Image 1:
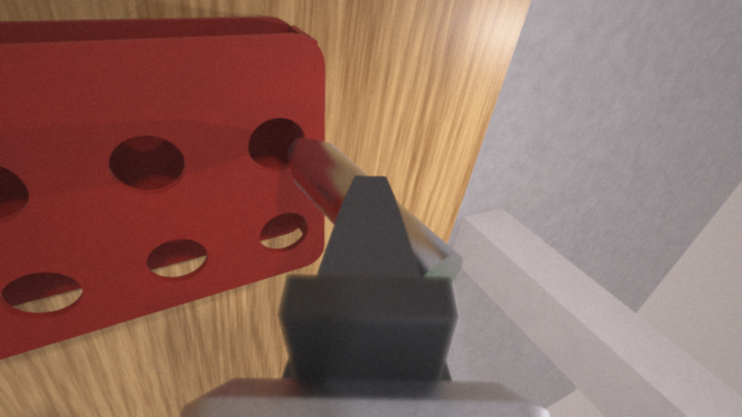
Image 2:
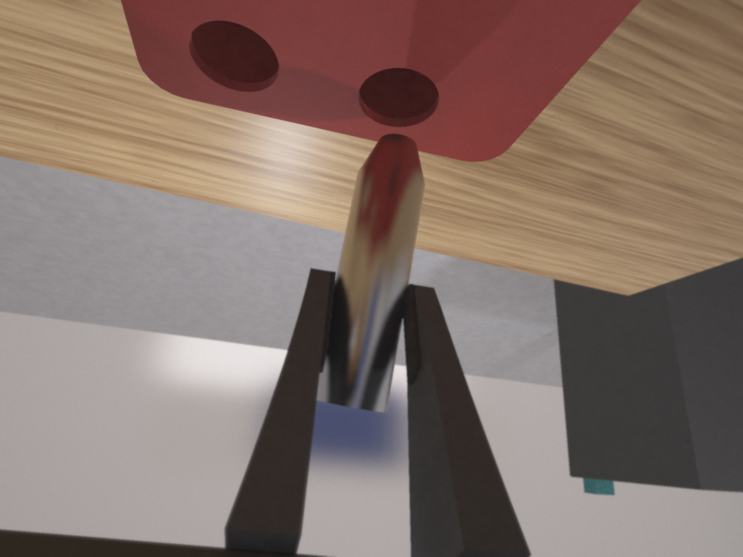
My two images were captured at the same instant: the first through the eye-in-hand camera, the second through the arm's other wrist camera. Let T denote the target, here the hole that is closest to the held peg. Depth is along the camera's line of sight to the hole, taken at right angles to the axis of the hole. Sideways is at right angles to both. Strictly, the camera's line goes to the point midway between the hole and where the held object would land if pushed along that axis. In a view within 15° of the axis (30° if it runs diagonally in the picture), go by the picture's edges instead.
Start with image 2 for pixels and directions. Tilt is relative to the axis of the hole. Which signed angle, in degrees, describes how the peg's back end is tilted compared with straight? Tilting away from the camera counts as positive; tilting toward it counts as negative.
+7.9°
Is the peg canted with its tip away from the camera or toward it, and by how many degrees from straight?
Tip toward the camera, 7.9°
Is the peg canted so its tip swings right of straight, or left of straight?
Right
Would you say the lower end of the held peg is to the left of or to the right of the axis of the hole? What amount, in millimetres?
1 mm right
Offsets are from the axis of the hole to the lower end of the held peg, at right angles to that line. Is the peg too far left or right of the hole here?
right
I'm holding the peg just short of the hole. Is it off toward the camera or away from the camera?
It's off away from the camera.
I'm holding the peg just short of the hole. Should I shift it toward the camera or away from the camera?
I should shift it toward the camera.
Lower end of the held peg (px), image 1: (300, 150)
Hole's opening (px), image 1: (277, 145)
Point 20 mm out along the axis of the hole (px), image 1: (291, 165)
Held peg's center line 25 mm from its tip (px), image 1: (330, 179)
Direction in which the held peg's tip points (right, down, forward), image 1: [-0.60, -0.57, 0.56]
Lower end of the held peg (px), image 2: (397, 144)
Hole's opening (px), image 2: (398, 99)
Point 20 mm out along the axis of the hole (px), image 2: (395, 148)
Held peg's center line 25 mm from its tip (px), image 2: (385, 211)
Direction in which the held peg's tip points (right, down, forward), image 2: [0.18, -0.96, 0.22]
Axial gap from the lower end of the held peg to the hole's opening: 13 mm
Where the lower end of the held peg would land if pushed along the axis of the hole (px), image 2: (399, 114)
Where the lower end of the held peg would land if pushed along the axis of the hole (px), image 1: (291, 138)
